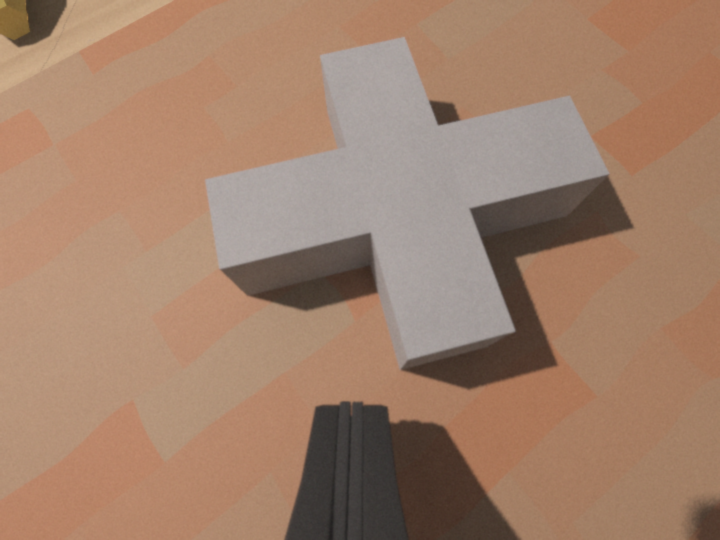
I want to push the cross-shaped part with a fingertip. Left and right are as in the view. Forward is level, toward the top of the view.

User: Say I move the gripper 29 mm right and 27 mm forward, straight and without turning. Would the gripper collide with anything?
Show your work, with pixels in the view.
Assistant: Path of the gripper's tip: [352, 423] to [483, 293]
Height above the table: 12 mm to 12 mm
After 12 mm, a finger hits the cross-shaped part at [406, 360].
Answer: Yes.

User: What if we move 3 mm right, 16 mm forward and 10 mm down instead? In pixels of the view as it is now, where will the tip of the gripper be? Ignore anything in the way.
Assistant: [366, 349]
